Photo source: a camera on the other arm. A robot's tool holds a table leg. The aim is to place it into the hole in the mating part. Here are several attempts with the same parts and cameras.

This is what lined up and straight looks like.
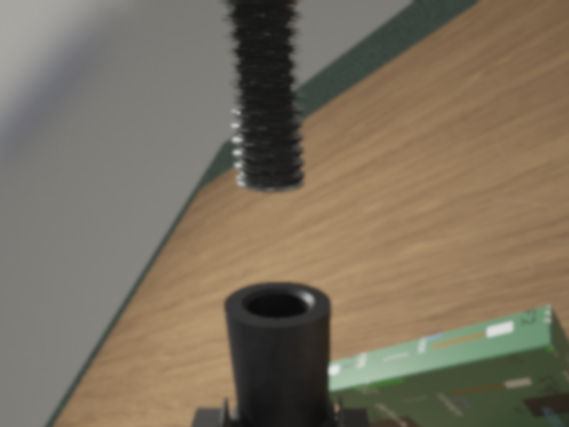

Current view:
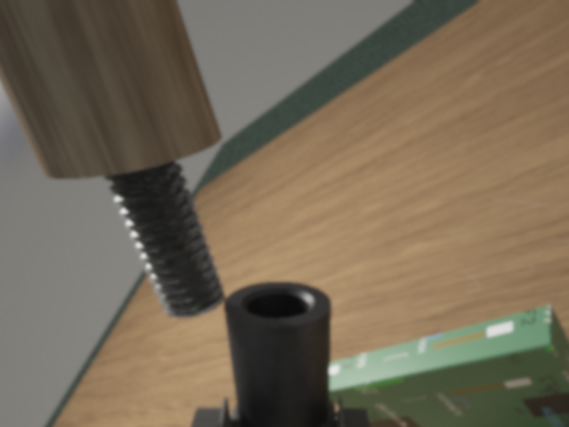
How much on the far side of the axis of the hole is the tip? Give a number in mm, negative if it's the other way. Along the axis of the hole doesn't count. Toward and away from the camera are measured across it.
-0.7

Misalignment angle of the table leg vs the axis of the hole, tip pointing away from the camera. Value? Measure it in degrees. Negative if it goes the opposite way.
2
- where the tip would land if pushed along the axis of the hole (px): (196, 309)

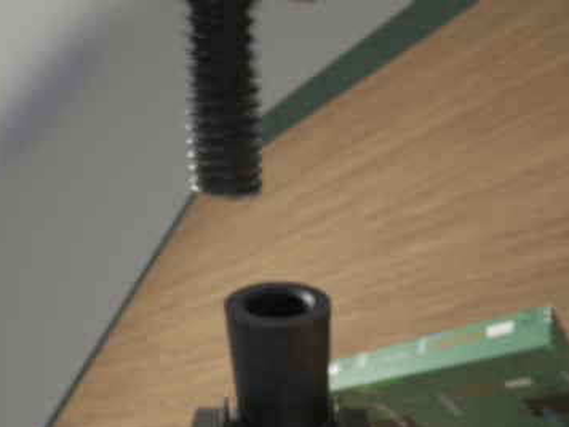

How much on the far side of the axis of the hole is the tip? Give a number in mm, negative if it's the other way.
-0.8

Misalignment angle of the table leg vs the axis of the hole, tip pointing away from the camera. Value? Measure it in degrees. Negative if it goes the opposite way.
2
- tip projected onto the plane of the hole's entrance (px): (240, 305)

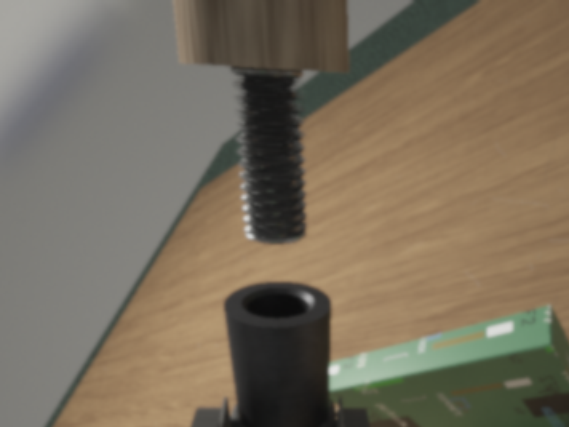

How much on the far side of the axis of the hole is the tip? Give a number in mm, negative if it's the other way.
3.2

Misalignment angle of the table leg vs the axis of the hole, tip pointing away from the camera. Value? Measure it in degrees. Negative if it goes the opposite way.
-1
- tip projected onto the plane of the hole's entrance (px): (279, 294)

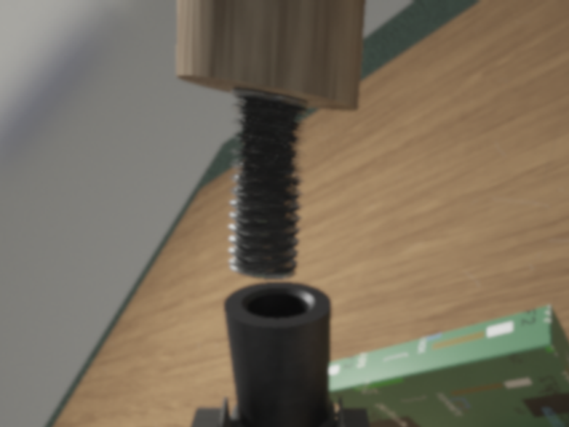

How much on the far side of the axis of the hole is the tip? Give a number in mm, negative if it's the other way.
-5.9

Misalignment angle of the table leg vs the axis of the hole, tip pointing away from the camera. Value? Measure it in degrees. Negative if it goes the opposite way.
-7
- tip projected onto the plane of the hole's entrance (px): (267, 318)

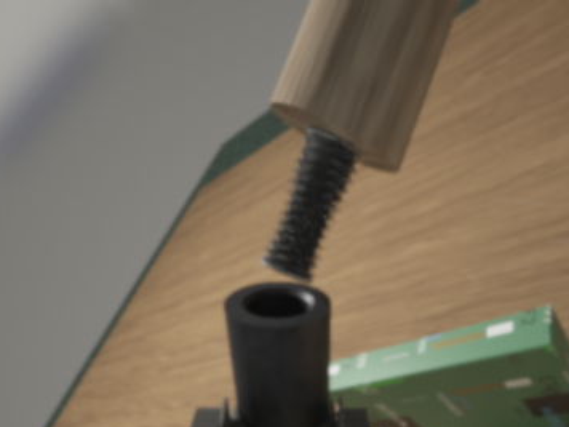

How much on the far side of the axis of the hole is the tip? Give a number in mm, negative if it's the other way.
3.5

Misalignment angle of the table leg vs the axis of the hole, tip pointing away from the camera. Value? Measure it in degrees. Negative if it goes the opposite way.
-15
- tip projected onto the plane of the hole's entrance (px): (286, 293)

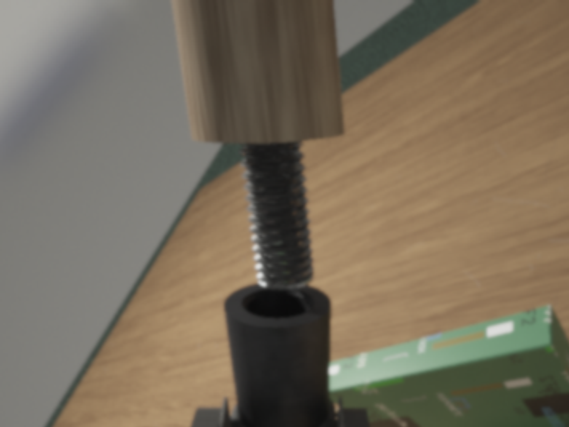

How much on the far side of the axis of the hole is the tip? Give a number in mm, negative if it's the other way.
4.1

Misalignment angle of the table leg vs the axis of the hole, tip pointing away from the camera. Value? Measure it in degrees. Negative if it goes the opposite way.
-2
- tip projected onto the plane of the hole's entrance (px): (287, 291)

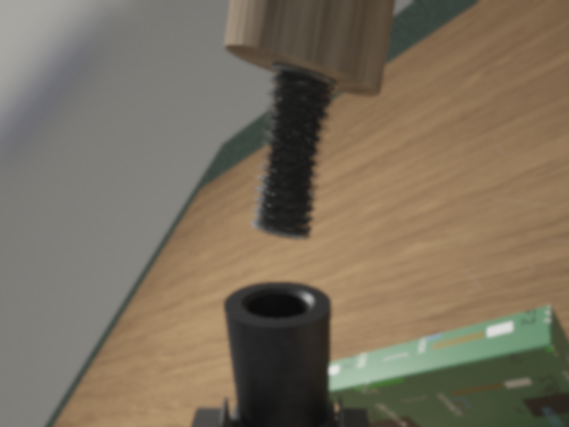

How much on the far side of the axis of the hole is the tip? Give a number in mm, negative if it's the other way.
4.0

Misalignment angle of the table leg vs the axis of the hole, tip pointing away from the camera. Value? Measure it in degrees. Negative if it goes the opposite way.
-7
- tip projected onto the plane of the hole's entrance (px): (284, 292)
